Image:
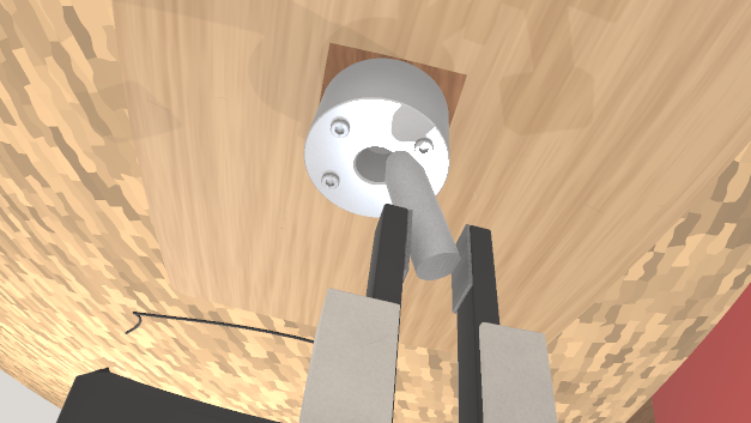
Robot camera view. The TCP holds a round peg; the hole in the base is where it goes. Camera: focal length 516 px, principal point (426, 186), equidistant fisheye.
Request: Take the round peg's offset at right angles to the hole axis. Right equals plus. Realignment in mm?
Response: -7 mm

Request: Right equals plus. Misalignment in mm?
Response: 7 mm

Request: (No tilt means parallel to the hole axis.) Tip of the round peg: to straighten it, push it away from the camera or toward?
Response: Away

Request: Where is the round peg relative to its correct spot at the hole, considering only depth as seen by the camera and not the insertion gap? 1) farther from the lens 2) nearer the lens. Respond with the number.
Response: 2

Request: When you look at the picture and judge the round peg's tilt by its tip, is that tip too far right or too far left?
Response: The tip is too far left.

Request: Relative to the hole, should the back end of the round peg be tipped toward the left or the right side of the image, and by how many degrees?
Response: Toward the left side, 20 degrees
